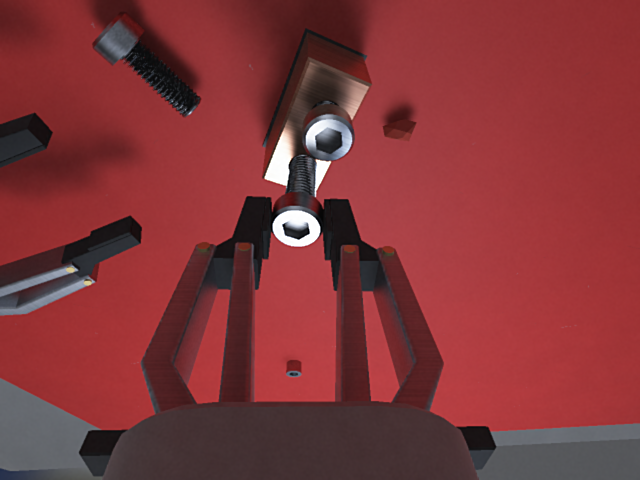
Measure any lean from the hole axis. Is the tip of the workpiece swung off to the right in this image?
Yes.
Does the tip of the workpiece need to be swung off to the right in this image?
No.
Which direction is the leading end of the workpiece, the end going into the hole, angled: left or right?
right
